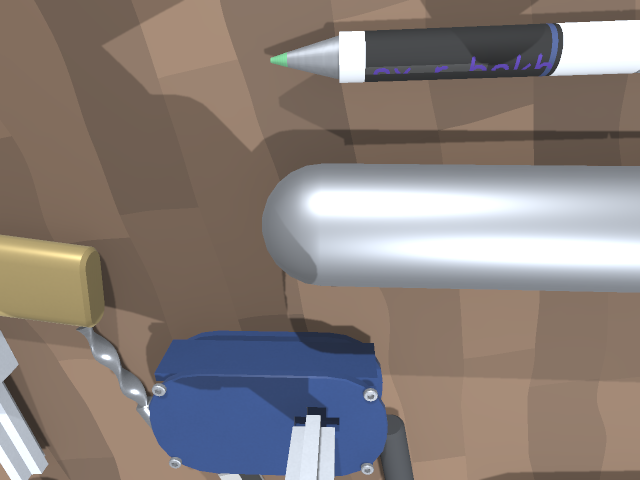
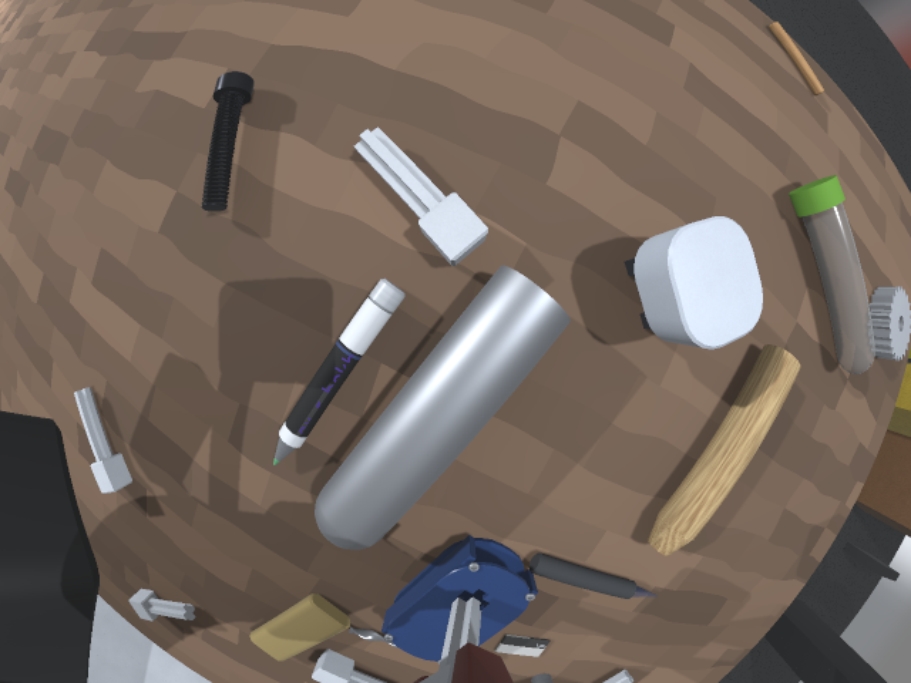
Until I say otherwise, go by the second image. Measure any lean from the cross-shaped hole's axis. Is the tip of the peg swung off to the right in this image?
Yes.

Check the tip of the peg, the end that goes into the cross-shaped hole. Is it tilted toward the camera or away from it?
Away from it

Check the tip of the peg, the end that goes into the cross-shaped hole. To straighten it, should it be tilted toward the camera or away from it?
Toward the camera

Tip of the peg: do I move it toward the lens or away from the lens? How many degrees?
Toward the lens, 5.1°

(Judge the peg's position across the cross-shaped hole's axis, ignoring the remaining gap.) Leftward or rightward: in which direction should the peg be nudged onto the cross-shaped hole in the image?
Rightward

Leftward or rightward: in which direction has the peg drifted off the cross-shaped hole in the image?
Leftward

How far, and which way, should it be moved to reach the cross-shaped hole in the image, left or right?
3 mm right

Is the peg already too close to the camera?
Yes
